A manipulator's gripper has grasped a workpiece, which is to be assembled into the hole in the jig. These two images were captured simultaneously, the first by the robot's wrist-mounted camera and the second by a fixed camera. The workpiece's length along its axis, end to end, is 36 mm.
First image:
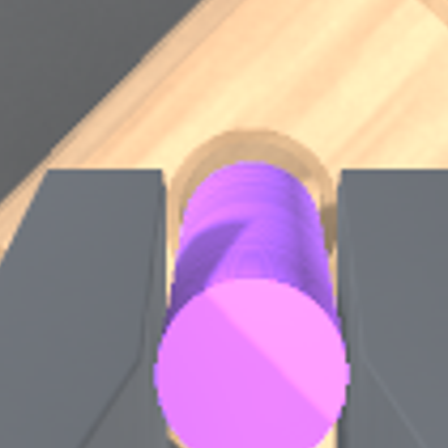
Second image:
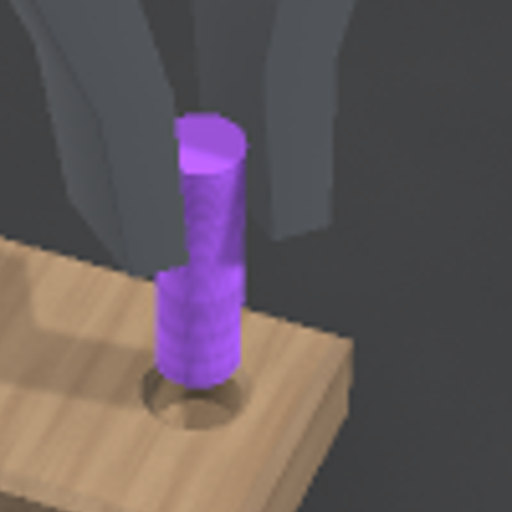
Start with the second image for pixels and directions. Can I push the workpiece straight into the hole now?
Yes. It's lined up and straight, so guide it straight in.
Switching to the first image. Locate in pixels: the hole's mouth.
(251, 216)
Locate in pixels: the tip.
(251, 231)
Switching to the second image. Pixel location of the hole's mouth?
(196, 389)
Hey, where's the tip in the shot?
(197, 356)
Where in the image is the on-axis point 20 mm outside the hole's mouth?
(198, 276)
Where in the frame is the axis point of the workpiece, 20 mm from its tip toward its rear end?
(199, 240)
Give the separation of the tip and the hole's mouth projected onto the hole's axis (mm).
6
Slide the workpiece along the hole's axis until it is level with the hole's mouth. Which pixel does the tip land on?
(197, 390)
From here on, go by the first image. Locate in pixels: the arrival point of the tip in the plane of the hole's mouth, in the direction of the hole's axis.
(251, 214)
